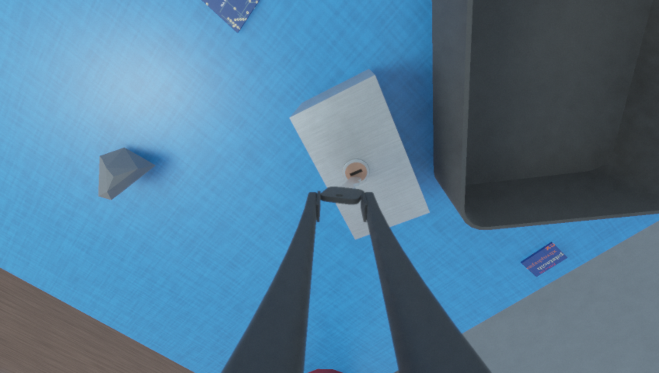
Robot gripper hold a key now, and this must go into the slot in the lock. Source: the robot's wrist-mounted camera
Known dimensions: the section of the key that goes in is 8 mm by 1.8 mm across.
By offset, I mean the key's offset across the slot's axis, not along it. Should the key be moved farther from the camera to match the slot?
No
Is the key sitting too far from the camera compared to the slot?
Yes
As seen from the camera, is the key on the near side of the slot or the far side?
far
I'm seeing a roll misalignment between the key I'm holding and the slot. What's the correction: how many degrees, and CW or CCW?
26.0° CCW
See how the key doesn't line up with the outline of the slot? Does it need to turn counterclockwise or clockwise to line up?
counterclockwise
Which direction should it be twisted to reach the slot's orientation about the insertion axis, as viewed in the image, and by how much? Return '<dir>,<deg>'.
counterclockwise,26.0
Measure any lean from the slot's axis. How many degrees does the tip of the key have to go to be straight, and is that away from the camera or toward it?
12.1°, toward the camera
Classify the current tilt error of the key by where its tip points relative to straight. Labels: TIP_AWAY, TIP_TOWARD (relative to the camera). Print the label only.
TIP_AWAY
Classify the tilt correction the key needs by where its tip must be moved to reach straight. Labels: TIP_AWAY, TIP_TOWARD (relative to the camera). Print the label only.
TIP_TOWARD
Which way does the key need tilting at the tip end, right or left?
Left
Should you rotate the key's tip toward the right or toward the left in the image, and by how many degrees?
Toward the left, 12.2°
